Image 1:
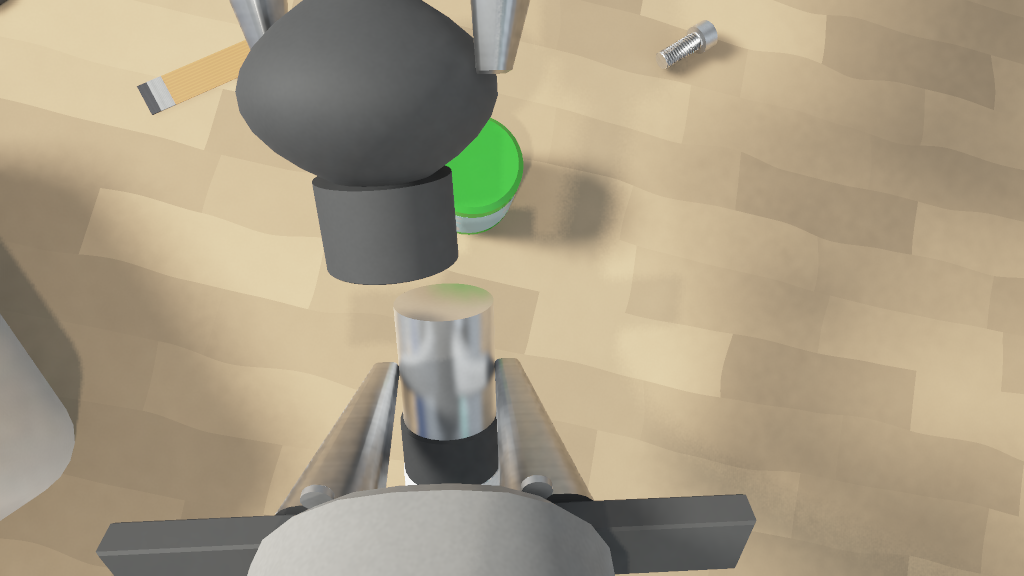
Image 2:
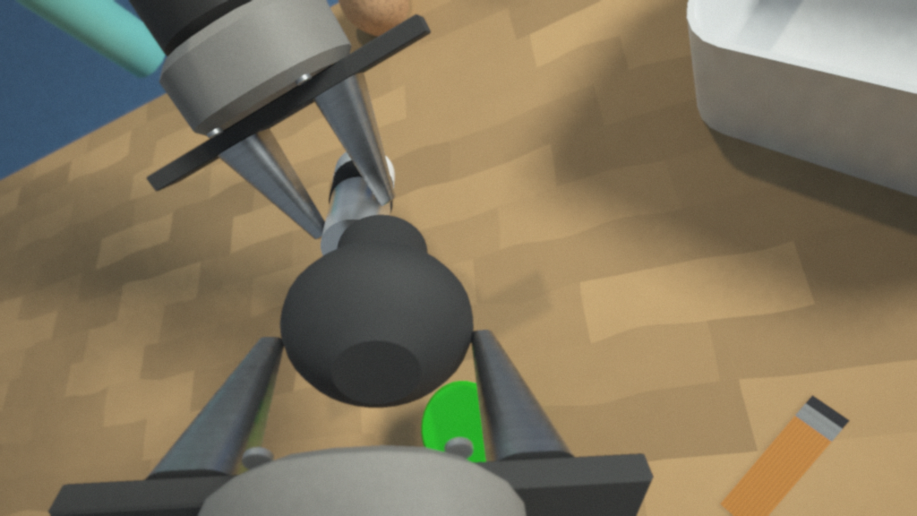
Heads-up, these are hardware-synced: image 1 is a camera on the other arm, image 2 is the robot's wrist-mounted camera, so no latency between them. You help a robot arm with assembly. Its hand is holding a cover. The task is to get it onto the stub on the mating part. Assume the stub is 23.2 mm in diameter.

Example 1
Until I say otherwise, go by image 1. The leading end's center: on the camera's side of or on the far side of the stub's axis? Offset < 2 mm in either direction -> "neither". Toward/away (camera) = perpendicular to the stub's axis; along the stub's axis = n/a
Far side
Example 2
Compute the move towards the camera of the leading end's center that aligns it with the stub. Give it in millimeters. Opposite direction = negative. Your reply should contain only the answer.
2.7
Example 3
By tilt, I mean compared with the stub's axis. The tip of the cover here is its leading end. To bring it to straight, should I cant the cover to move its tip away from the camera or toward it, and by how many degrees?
Tip toward the camera, 2°
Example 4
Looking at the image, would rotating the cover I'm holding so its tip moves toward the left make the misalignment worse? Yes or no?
No
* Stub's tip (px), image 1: [443, 300]
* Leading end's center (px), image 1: [394, 260]
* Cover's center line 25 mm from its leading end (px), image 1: [379, 150]
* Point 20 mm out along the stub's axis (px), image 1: [438, 217]
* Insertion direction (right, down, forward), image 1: [0.01, 0.93, 0.36]
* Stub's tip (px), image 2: [354, 247]
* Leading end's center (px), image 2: [382, 253]
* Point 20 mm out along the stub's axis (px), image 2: [349, 284]
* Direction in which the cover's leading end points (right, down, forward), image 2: [-0.09, -0.55, 0.83]
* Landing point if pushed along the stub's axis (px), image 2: [383, 237]
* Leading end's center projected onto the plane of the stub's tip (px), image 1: [397, 300]
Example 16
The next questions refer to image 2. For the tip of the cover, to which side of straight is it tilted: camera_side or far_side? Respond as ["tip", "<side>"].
["tip", "far_side"]
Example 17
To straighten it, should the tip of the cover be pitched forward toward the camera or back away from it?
The tip should be pitched forward toward the camera.
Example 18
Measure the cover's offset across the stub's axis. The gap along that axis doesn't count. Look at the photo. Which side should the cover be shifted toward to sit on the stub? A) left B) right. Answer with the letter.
A
